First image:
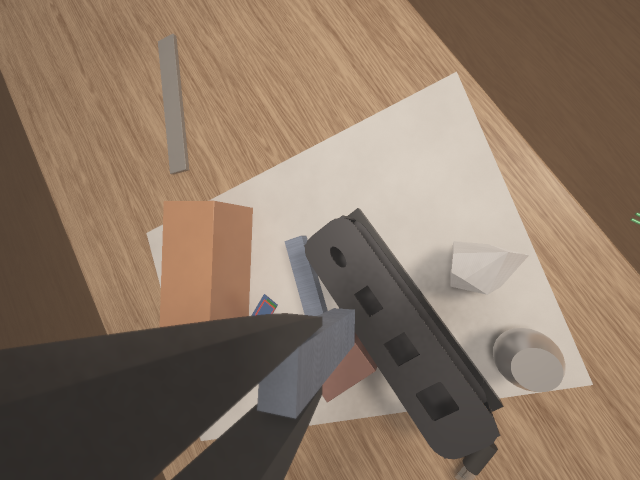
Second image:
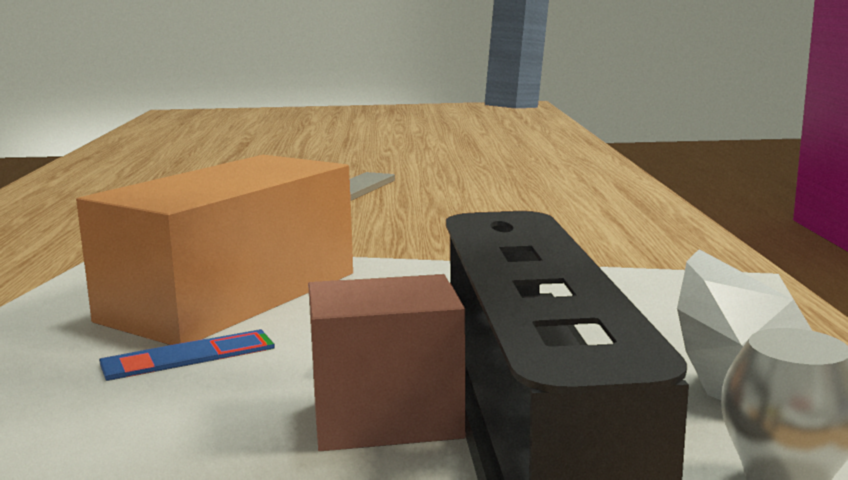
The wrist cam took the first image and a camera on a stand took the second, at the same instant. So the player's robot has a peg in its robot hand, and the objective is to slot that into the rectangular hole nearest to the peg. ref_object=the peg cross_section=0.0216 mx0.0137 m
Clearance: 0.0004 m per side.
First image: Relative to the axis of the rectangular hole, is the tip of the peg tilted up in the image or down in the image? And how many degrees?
Down, 6°

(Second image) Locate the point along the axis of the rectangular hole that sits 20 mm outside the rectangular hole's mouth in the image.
(520, 207)

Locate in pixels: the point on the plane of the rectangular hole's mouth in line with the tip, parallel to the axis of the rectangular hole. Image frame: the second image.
(510, 254)

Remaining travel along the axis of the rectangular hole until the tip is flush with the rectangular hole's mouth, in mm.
62 mm

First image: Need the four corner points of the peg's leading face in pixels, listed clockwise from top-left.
(333, 308), (355, 309), (354, 345), (332, 342)

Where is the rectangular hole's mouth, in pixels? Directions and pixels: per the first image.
(368, 301)

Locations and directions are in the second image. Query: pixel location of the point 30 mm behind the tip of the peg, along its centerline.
(518, 30)

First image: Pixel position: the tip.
(343, 326)

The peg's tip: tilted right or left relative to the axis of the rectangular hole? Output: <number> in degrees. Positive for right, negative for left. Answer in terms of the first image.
-3

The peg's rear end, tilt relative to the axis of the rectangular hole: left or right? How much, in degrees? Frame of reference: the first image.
Right, 3°

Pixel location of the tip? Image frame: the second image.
(511, 106)

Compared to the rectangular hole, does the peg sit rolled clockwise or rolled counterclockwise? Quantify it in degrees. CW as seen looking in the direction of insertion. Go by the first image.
Clockwise, 36°

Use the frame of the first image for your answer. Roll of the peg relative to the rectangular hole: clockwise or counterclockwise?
Clockwise

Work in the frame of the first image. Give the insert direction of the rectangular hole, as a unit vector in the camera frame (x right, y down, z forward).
[0.36, 0.00, 0.93]

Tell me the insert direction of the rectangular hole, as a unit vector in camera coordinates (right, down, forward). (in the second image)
[0.02, 0.96, 0.27]

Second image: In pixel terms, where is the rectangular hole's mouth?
(520, 253)

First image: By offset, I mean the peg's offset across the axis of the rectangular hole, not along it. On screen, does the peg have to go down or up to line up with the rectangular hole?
Up

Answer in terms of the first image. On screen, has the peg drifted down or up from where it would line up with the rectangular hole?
Down

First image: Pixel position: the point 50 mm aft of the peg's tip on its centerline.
(319, 346)

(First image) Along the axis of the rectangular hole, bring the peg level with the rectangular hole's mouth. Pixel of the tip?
(364, 305)

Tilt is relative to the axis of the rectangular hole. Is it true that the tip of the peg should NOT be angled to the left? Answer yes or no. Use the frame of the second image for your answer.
yes
